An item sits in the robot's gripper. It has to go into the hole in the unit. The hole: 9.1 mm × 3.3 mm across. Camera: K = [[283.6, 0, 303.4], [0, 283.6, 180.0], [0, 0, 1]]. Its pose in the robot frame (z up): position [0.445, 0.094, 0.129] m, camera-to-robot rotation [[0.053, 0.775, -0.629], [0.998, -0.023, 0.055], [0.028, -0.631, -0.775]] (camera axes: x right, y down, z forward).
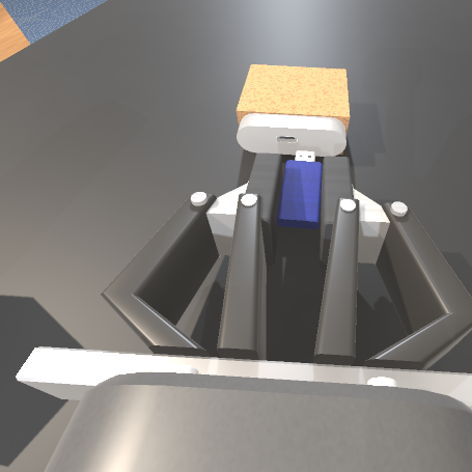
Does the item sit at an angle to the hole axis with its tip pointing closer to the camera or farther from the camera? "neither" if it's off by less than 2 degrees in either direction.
neither
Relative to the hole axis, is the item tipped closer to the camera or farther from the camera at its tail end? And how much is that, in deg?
farther, 1 degree
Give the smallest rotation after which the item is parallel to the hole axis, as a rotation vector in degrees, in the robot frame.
[0, 0, 2]
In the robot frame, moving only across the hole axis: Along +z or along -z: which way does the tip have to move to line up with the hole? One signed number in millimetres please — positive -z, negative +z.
0.4
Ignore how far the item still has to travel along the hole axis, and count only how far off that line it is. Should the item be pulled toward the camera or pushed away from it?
pushed
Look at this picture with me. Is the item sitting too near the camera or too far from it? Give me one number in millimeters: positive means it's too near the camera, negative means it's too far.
+1.0 mm
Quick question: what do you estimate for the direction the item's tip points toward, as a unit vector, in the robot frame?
[-0.99, 0.14, 0.01]
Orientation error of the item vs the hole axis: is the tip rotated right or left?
right
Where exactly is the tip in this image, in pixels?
[305, 152]
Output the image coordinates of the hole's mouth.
[286, 139]
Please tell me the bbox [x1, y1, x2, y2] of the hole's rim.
[276, 136, 296, 142]
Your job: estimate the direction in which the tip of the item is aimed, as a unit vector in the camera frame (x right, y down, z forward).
[0.08, -0.78, 0.62]
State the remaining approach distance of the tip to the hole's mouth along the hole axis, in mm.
8.0 mm
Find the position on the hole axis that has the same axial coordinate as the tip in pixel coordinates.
[285, 152]
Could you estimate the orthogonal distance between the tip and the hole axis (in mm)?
8.9 mm
